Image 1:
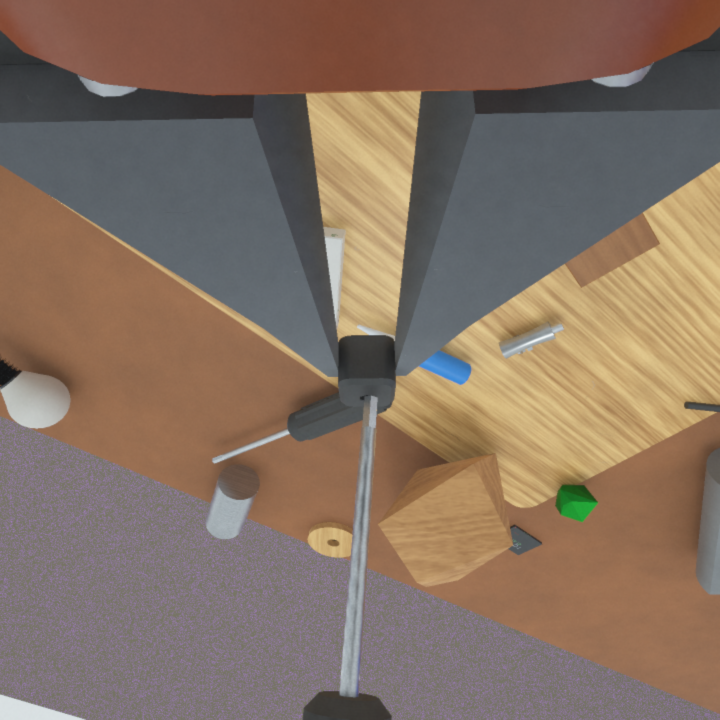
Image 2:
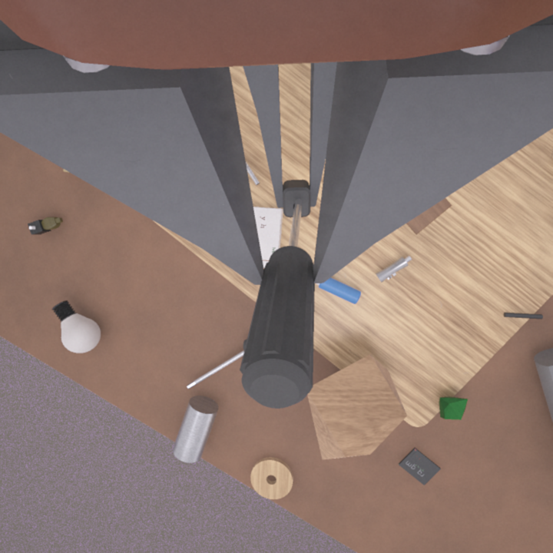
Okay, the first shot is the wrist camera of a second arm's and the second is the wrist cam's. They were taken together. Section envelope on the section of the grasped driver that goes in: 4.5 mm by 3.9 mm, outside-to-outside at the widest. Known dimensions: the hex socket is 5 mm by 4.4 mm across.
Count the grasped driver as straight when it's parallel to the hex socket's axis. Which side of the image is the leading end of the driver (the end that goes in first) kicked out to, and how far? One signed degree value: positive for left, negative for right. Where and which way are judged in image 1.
-5°
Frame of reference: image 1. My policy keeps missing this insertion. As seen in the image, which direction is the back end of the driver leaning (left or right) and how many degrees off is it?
Left, 5 degrees
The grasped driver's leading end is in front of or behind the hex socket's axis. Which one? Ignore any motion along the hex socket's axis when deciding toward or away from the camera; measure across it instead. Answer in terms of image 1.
In front
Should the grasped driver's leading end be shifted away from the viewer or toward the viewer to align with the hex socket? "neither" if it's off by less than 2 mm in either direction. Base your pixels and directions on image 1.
Away
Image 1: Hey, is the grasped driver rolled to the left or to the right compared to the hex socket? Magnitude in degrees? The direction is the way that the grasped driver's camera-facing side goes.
Can't tell exactly from this view: somewhere between 25 deg left and 7 deg right. I'd look again from closer, or from another side.
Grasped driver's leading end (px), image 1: [371, 397]
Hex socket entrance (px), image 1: [367, 398]
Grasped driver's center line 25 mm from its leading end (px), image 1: [364, 480]
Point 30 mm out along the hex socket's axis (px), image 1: [368, 497]
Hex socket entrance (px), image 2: [296, 206]
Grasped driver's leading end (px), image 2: [298, 201]
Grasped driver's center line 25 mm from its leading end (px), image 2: [296, 217]
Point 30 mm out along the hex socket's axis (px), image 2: [298, 227]
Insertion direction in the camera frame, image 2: [0.01, -0.53, 0.85]
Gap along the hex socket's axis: 0.12 cm
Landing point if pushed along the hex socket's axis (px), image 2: [298, 200]
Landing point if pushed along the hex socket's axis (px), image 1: [371, 394]
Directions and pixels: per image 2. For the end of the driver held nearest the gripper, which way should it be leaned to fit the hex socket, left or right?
right
